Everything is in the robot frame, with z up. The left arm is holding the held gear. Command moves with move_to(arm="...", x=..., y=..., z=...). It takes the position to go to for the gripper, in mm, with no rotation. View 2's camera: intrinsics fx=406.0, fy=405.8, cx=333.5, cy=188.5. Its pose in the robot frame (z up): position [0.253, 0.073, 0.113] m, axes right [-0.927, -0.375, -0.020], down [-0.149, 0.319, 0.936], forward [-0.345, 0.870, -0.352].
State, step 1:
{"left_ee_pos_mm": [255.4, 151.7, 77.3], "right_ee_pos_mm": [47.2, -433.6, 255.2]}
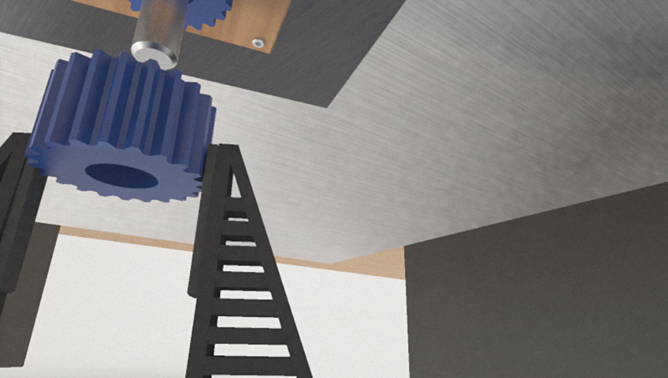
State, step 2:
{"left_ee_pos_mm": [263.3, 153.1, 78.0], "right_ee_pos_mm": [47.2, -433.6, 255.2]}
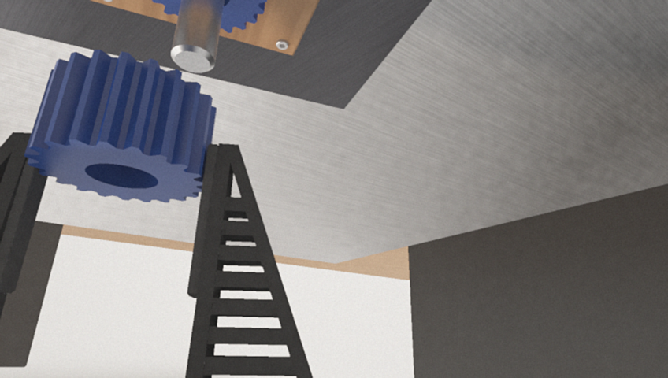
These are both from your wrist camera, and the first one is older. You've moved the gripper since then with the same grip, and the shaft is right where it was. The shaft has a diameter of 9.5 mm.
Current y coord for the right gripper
-433.6
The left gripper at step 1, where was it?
[255.4, 151.7, 77.3]
